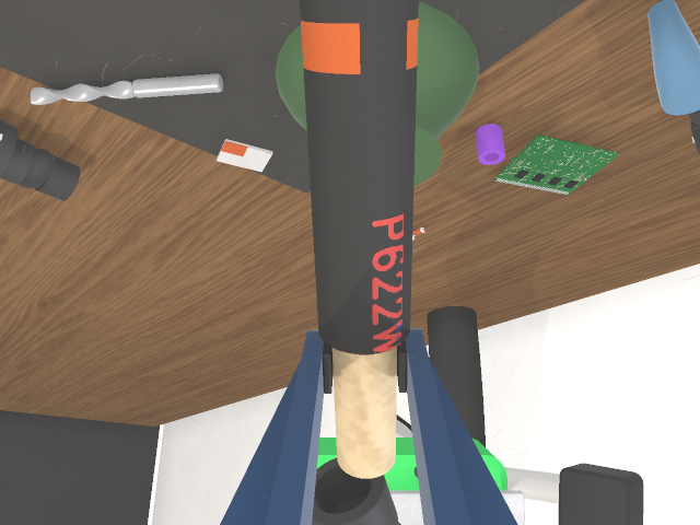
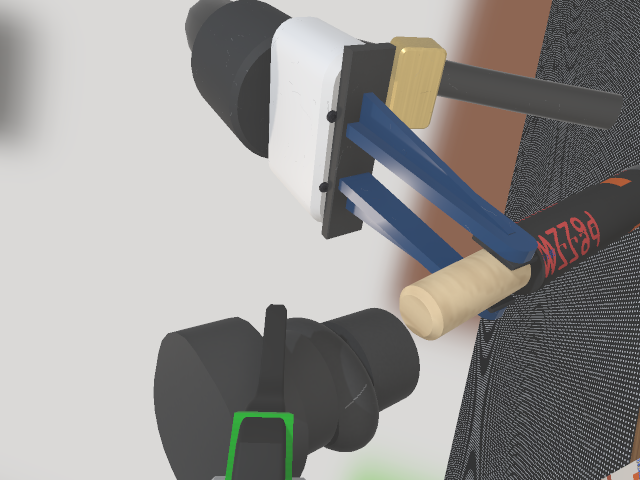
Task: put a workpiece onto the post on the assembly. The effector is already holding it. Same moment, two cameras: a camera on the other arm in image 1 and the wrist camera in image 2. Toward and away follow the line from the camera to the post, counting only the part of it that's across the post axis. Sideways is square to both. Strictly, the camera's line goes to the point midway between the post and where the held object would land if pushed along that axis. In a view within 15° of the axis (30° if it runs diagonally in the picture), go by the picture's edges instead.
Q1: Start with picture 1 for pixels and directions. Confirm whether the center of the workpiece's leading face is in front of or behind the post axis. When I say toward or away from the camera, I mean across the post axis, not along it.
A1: behind
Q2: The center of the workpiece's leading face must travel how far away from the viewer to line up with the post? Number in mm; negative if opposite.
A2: -1.6
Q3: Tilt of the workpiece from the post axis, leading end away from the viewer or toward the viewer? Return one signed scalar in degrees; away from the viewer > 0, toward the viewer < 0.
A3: 0
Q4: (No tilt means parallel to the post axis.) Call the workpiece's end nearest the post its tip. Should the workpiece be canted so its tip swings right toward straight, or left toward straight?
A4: Right
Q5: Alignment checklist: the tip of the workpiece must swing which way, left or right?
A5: right
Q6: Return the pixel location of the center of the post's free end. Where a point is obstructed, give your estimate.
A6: [366, 461]
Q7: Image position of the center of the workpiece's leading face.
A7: [342, 487]
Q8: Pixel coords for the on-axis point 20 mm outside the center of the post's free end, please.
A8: [367, 510]
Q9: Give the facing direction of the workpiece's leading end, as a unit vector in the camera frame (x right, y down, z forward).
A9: [-0.26, -0.86, -0.45]
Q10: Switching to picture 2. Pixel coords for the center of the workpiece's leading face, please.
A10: [382, 353]
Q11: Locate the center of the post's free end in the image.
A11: [415, 315]
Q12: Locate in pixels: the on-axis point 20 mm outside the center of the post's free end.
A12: [360, 345]
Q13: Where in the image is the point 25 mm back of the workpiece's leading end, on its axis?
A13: [312, 382]
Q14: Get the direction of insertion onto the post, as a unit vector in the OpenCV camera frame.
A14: [0.81, -0.31, 0.50]
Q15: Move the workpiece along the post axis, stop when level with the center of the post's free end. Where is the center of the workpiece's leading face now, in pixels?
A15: [413, 335]
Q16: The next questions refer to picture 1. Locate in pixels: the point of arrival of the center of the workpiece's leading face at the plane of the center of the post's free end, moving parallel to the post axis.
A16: [341, 457]
